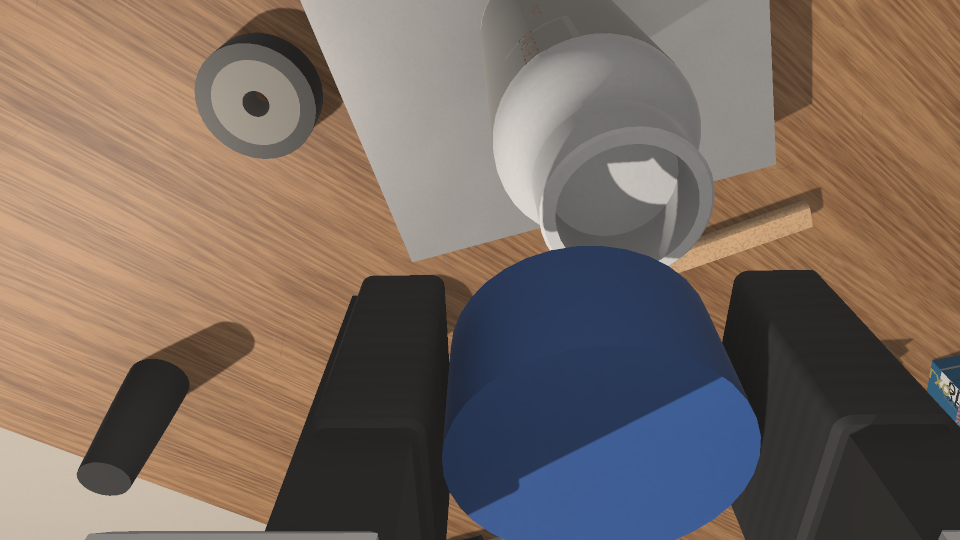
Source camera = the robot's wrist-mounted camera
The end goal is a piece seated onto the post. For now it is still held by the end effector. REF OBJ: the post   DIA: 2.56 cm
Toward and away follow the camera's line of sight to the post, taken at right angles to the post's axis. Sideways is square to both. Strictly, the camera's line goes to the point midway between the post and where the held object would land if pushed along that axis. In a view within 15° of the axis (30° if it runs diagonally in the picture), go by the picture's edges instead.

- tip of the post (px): (627, 211)
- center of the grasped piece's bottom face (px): (579, 353)
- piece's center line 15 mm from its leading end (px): (596, 454)
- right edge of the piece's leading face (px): (709, 318)
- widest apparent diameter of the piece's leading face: 260 px
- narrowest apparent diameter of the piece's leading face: 195 px
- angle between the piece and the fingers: 5°
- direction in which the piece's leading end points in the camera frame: [0.02, -0.56, 0.83]
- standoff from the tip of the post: 23.8 mm
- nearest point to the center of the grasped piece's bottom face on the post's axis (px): (673, 311)
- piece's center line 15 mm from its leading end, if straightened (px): (603, 453)
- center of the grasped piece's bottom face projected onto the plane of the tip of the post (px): (554, 248)
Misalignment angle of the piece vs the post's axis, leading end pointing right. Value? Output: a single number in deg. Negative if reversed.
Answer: 2
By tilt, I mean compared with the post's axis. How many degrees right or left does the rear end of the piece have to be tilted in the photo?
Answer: 2° right.
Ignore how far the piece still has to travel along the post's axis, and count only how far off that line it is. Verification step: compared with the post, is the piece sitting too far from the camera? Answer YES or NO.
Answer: YES
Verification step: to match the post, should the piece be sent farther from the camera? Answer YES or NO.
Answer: NO
